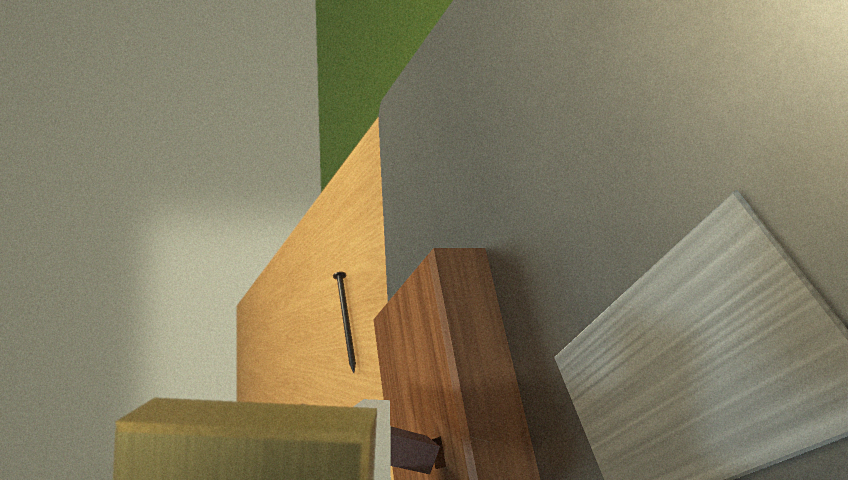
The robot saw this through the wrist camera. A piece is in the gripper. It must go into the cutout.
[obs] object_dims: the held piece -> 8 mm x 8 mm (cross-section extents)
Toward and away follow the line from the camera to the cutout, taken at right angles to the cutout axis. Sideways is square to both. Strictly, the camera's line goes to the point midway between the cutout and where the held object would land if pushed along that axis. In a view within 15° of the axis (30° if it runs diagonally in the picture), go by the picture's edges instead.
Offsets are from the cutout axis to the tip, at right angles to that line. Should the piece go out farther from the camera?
Yes
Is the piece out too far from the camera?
No
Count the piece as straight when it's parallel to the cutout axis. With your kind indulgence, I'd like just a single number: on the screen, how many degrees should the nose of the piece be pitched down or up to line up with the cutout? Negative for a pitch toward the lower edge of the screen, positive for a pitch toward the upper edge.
+17°
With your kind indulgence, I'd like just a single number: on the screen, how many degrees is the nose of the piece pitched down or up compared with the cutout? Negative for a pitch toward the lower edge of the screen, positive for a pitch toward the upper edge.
-17°
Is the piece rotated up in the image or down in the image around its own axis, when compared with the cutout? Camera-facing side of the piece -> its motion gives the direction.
Down
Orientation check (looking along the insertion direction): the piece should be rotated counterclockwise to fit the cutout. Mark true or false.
True
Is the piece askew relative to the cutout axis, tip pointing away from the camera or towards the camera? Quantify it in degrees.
14° away
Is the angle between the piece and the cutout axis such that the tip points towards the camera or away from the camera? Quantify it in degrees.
14° away
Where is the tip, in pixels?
(428, 454)
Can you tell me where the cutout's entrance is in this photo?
(438, 452)
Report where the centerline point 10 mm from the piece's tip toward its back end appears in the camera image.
(399, 447)
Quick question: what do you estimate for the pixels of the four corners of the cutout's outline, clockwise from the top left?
(430, 439), (440, 436), (446, 466), (435, 469)
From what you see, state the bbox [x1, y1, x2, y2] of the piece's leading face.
[417, 435, 440, 474]
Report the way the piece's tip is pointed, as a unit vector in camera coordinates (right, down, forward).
[0.81, 0.38, 0.44]
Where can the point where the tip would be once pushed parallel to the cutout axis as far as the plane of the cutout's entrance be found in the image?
(441, 452)
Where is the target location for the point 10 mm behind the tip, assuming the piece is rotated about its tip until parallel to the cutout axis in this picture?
(396, 460)
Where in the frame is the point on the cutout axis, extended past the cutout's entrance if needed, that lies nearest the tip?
(425, 455)
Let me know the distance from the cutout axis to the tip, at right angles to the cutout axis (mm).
3
